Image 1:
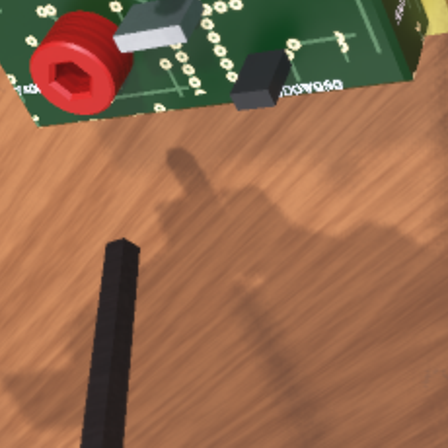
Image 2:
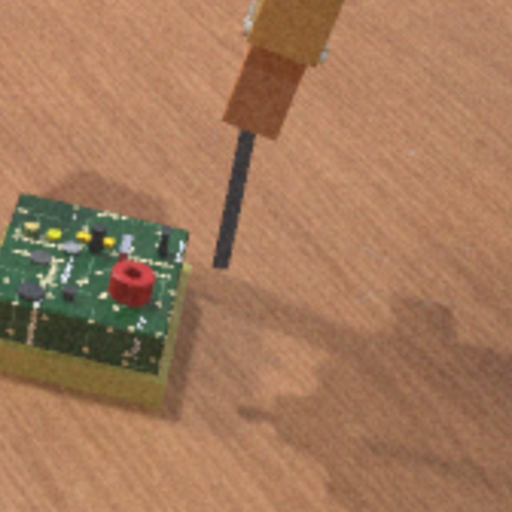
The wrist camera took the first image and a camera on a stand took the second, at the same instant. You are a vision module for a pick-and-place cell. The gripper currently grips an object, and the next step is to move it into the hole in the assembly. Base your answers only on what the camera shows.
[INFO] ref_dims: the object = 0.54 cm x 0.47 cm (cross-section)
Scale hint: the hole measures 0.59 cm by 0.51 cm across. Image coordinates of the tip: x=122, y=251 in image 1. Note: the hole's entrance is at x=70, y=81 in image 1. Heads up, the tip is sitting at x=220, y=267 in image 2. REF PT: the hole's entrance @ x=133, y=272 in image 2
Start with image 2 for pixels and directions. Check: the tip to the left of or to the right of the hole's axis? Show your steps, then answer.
Tip at x=220, y=267, hole at x=133, y=272
Gap along the axis ≈ 8.0 mm
Pushed straight in, it lands at x=214, y=290
Its miss has a component of 83.2 px right
Scale that way ≈ 3.55 px/mm
Offset = 83.2 / 3.55 = 23.4 mm
Answer: right
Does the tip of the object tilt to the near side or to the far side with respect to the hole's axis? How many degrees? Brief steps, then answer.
If it were straight, the object would be seen about 57° from end-on
It's seen about 77° from end-on
Its rear end leans 77 - 57 = 20° to the far side, so its tip points to the near side
Answer: near side, 20 deg
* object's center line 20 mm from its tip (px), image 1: x=110, y=363
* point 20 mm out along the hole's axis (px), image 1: x=4, y=184
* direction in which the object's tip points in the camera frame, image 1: [0.09, -0.44, 0.89]
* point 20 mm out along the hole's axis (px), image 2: x=145, y=214
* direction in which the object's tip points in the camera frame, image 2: [-0.16, 0.97, 0.19]
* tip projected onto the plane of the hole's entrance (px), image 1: x=142, y=209
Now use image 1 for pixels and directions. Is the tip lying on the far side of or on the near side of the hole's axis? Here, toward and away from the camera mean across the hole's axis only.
far side
